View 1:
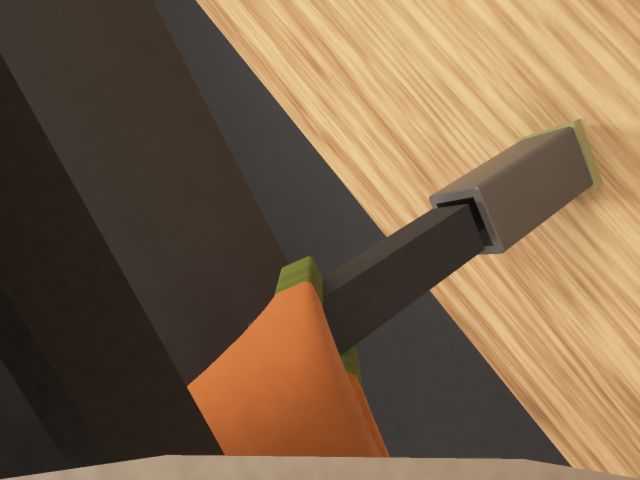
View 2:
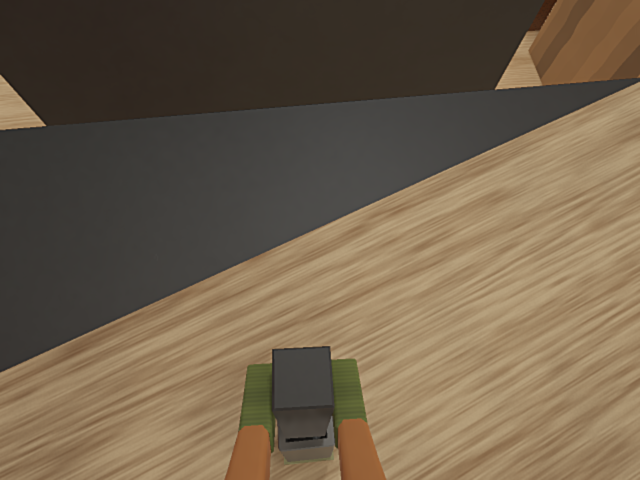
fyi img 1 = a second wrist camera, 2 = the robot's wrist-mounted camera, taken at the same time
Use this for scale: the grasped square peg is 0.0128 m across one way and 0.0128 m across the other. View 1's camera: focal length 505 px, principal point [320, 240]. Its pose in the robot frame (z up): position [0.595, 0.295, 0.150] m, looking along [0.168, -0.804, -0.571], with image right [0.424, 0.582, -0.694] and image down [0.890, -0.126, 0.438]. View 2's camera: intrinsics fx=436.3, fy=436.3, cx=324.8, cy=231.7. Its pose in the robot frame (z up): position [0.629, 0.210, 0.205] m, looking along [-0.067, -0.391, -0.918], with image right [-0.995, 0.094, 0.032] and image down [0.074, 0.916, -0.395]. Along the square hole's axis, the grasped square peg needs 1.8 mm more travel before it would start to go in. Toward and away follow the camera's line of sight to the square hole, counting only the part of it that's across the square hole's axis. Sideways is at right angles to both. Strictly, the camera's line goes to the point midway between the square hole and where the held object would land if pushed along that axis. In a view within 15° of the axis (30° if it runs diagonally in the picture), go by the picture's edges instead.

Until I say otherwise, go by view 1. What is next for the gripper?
Twist the grasped square peg 2 degrees counterclockwise, as seen from its rear end. Then push it straight in.
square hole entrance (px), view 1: [463, 224]
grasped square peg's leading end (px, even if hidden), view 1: [459, 227]
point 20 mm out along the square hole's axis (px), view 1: [412, 259]
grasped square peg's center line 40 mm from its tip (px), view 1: [348, 302]
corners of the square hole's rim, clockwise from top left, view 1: [436, 203], [473, 196], [493, 245], [455, 248]
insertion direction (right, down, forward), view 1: [0.77, -0.45, 0.45]
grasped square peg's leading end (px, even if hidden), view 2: [304, 416]
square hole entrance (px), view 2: [305, 417]
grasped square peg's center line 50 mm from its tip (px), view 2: [302, 387]
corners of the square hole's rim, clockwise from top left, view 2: [283, 398], [323, 394], [327, 438], [285, 442]
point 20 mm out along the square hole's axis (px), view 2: [303, 406]
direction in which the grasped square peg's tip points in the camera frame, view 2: [-0.03, 0.50, 0.87]
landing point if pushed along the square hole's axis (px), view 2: [304, 417]
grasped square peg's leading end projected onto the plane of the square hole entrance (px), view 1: [463, 224]
